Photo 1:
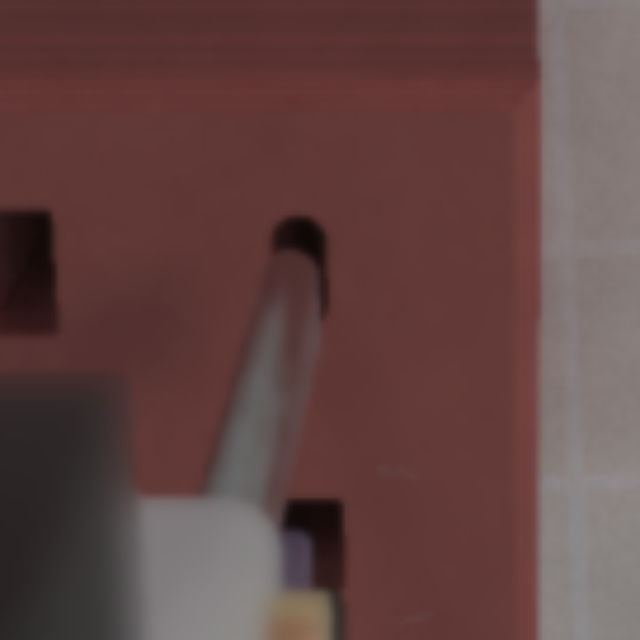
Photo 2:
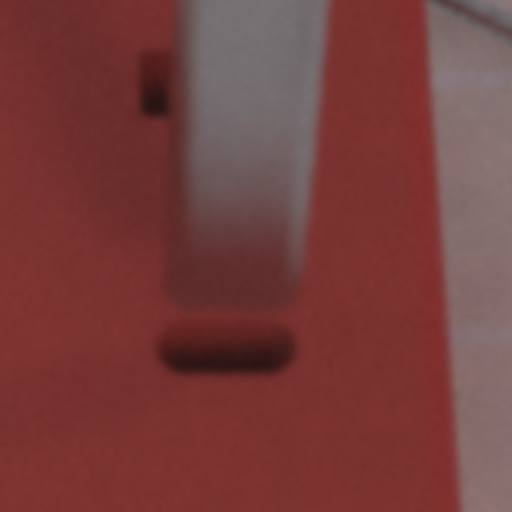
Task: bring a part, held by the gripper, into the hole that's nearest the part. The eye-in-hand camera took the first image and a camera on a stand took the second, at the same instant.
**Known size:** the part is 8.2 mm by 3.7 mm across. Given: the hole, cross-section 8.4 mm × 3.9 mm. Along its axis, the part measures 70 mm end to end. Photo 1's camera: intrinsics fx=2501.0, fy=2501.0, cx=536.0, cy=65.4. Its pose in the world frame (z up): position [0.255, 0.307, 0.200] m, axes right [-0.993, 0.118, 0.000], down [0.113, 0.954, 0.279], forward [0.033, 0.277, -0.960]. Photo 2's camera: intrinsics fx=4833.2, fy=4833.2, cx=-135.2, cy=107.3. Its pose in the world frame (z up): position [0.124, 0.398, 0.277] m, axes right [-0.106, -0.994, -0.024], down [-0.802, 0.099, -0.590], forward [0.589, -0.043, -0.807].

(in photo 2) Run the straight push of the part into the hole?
Yes. It's lined up and straight, so push it straight in.
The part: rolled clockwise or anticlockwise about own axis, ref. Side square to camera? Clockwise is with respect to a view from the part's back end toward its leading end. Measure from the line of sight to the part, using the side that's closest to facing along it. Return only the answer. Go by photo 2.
Anticlockwise
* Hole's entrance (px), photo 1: (299, 272)
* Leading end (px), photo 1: (291, 307)
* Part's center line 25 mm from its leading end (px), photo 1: (250, 470)
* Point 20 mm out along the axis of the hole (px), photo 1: (269, 389)
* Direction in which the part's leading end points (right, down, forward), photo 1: [0.00, -0.28, 0.96]
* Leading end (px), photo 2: (231, 284)
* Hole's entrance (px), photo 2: (226, 346)
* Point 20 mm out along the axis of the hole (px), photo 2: (239, 149)
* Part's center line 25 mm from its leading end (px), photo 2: (249, 24)
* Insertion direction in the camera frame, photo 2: [0.02, 0.59, 0.81]
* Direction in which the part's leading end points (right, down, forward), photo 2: [0.02, 0.59, 0.81]
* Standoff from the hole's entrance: 6.6 mm
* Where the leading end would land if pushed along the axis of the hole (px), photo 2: (227, 347)
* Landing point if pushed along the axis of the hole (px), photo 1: (300, 272)
